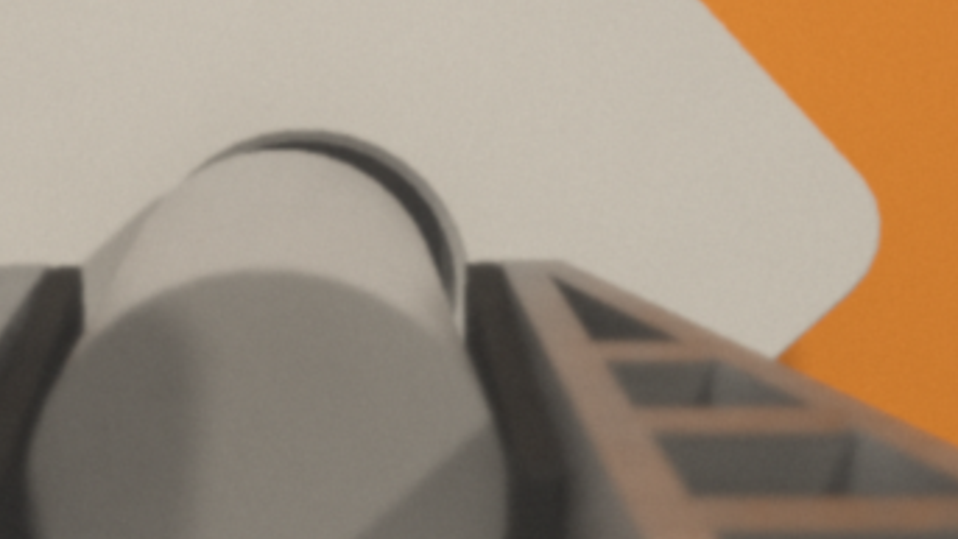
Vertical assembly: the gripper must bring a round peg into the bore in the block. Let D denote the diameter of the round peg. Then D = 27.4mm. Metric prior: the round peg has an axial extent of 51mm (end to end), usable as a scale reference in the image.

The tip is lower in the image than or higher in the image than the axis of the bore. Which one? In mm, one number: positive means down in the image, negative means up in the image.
-1
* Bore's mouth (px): (304, 295)
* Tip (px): (279, 308)
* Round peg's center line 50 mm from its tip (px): (266, 496)
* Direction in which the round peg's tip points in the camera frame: [0.03, -0.22, 0.98]
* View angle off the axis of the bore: 12°
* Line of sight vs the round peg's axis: 13°

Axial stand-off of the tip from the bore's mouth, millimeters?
Unclear from nearly end-on: about 2 to 18 mm. A look from the side would help.
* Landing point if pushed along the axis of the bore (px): (281, 285)
